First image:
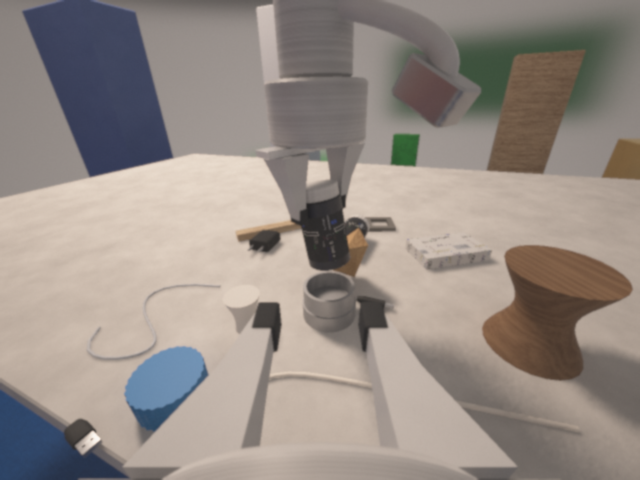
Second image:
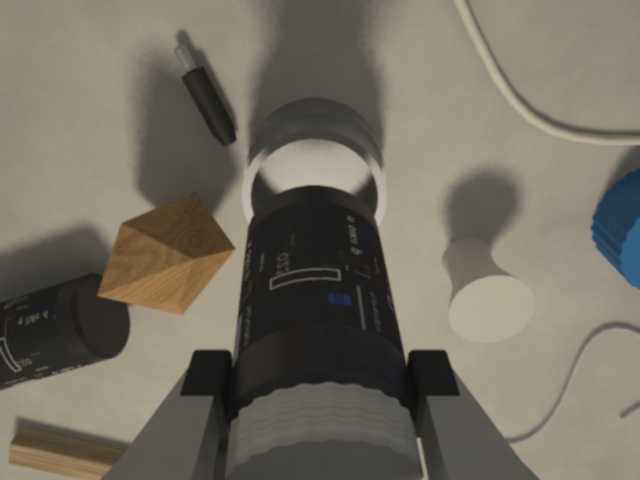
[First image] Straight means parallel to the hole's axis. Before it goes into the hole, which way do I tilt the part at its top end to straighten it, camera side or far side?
Camera side
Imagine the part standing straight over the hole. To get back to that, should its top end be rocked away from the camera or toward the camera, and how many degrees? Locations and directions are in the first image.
Toward the camera, 6 degrees.
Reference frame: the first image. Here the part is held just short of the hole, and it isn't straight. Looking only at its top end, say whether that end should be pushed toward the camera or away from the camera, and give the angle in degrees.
Toward the camera, 6°
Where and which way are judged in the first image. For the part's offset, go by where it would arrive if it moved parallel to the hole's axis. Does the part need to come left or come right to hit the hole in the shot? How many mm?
Left, 2 mm
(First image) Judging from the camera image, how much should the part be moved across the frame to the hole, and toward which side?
2 mm toward the left
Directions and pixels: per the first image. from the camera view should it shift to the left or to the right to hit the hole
to the left
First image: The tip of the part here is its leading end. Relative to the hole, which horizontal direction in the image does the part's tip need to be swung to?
Left
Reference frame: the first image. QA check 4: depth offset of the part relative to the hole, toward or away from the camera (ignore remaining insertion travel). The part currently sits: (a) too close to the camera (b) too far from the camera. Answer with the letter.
a
